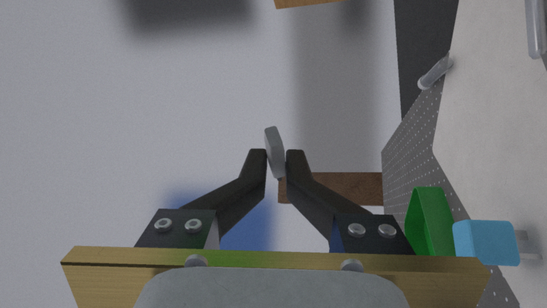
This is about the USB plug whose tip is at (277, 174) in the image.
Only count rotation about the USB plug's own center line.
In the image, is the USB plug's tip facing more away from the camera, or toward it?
away
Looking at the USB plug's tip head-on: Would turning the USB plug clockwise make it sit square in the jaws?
no
